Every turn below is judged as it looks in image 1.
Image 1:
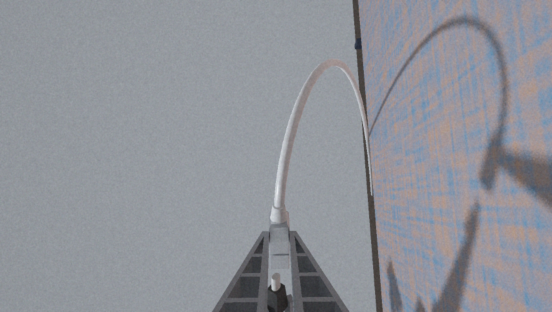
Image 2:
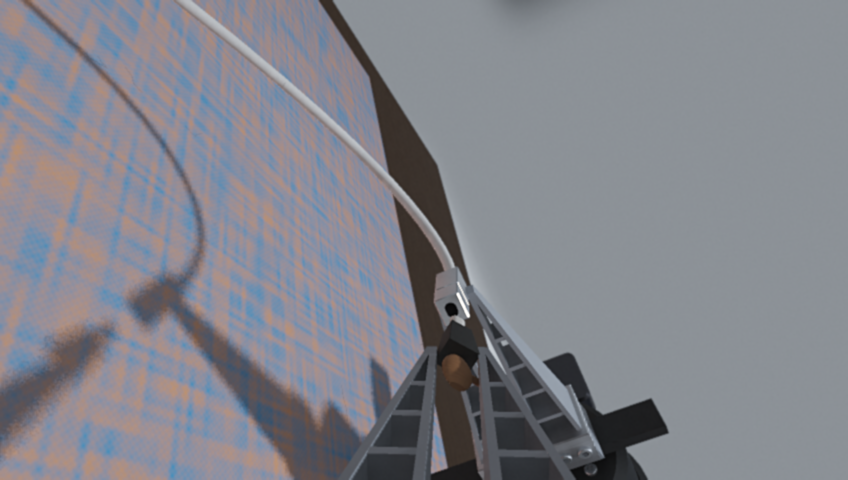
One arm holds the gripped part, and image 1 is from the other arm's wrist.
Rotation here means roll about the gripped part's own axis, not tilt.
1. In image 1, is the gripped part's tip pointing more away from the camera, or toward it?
toward
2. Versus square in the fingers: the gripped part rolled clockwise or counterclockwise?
counterclockwise
